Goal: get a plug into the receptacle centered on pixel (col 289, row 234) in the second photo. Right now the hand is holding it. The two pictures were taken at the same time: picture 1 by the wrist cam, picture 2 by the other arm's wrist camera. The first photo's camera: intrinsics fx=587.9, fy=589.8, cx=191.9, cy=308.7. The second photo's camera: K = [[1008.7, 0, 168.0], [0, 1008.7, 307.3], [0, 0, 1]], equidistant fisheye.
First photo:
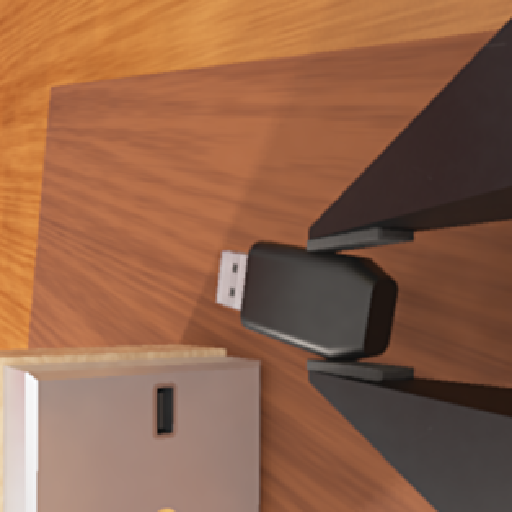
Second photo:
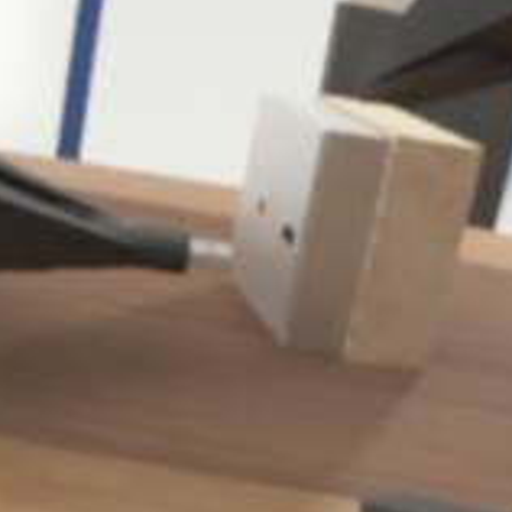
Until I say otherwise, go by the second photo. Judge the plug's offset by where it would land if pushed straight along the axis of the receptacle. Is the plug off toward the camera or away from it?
toward

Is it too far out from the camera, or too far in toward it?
Too far in toward the camera, 33.6 mm.

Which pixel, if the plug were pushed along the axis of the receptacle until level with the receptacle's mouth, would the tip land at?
(326, 268)

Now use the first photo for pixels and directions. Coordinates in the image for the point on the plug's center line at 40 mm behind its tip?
(363, 313)

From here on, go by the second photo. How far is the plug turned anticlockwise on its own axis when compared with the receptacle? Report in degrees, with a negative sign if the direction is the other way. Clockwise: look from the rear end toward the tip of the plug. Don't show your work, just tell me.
0

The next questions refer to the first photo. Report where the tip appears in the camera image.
(226, 276)

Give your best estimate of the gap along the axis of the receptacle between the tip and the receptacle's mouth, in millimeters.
29.1 mm

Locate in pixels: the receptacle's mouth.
(164, 410)

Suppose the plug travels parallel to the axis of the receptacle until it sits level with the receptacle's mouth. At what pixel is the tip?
(164, 281)

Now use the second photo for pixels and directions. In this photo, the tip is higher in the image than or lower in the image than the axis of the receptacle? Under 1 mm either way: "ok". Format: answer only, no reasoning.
lower

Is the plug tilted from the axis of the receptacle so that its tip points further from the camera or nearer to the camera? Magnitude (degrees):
nearer, 12°

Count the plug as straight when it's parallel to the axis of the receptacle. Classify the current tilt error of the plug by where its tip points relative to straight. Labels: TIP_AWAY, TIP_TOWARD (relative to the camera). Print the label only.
TIP_TOWARD

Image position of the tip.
(230, 258)

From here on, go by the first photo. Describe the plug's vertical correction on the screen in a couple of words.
Move it down

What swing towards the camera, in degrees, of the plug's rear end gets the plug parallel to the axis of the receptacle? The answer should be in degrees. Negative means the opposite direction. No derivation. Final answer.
3

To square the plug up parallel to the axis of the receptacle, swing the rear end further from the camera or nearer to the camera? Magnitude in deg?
nearer, 3°
